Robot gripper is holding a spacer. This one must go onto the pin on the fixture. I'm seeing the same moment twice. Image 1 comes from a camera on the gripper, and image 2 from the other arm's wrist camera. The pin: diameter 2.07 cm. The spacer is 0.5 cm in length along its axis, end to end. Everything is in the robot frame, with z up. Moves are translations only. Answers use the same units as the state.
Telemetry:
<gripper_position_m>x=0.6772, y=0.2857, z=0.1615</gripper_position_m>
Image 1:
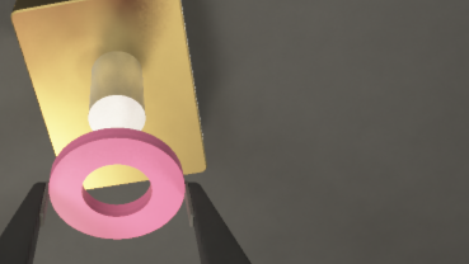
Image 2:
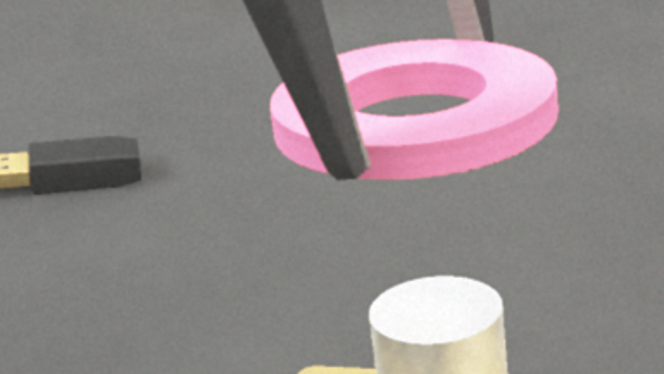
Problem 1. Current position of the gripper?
x=0.6772, y=0.2857, z=0.1615
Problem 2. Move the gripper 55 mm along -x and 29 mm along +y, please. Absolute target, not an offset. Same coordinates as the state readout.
x=0.6222, y=0.3147, z=0.1615
